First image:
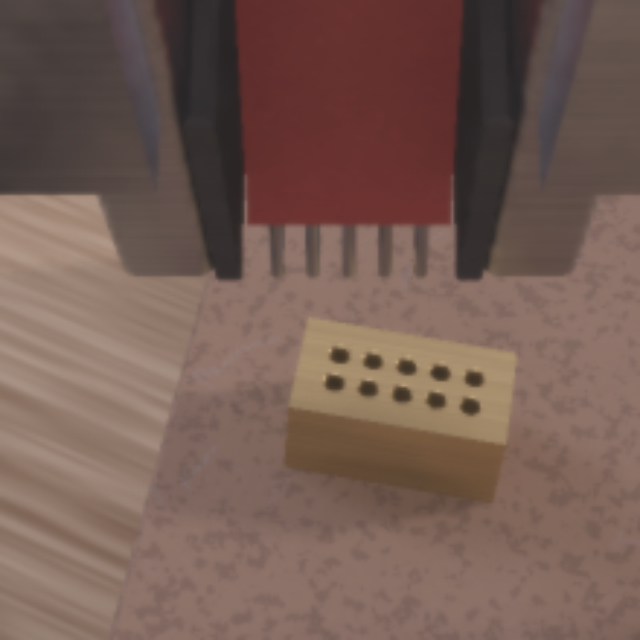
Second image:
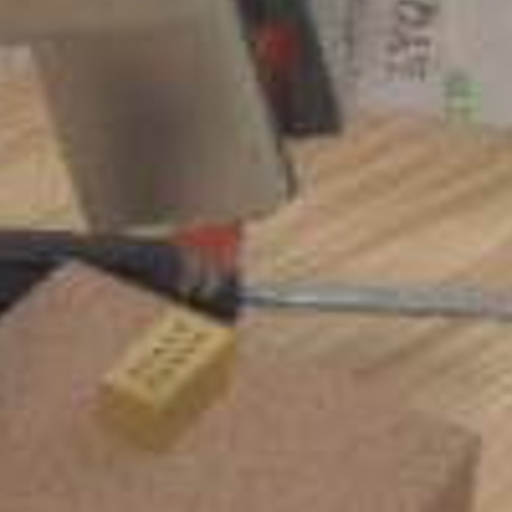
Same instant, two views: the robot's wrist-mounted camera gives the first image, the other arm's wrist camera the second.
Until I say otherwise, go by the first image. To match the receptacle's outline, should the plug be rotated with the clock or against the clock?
with
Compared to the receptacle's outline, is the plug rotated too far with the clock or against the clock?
against
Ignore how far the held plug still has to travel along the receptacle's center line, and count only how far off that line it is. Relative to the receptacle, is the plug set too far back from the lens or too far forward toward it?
Too far back from the lens, 3 mm.
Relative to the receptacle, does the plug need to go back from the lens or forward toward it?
Forward toward the lens, 3 mm.
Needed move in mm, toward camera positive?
3 mm
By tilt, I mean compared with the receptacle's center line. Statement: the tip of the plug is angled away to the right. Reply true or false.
true
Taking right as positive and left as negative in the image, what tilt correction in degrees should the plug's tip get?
-4°
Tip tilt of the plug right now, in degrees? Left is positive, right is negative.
-4°
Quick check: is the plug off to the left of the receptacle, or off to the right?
It's off to the left.
